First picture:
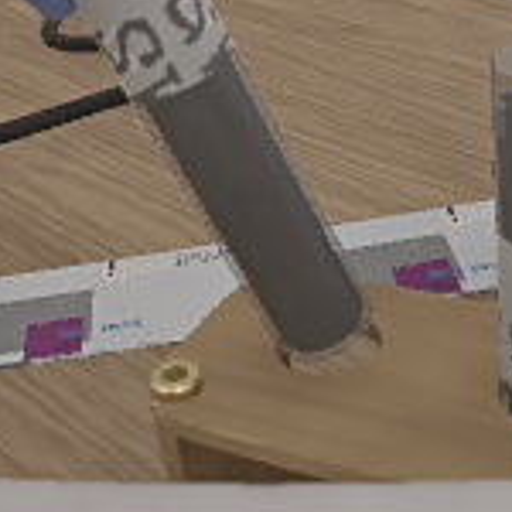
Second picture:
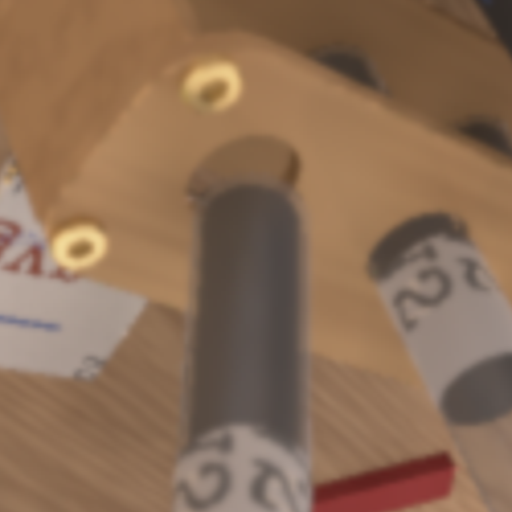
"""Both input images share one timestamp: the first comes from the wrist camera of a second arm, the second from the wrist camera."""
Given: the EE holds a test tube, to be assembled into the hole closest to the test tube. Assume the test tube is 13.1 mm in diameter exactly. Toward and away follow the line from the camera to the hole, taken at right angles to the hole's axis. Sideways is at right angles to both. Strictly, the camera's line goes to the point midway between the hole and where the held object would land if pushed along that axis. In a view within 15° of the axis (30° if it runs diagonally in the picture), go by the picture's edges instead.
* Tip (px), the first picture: [328, 331]
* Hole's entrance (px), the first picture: [328, 342]
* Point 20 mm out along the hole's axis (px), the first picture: [312, 206]
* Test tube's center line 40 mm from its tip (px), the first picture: [174, 59]
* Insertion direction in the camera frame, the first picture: [0.09, 0.89, 0.45]
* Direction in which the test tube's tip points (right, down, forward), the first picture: [0.42, 0.81, 0.40]
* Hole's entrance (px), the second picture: [243, 181]
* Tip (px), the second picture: [251, 213]
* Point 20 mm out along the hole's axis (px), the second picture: [300, 307]
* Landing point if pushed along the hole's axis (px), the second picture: [242, 194]
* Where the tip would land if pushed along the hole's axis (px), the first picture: [331, 351]
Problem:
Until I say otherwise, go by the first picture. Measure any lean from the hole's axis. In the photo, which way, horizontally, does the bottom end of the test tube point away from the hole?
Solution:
Right
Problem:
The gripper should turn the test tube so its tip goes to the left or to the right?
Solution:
So the tip goes to the left.
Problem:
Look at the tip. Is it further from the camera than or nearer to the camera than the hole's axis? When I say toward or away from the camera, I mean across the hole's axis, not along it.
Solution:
Nearer
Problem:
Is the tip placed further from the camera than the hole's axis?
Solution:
No
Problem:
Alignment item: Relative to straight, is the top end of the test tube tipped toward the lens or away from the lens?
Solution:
The top end is tipped 2.1° away from the lens.
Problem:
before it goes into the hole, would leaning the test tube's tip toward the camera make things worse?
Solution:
yes
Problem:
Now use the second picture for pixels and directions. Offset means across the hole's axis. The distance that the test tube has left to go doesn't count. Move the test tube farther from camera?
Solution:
No
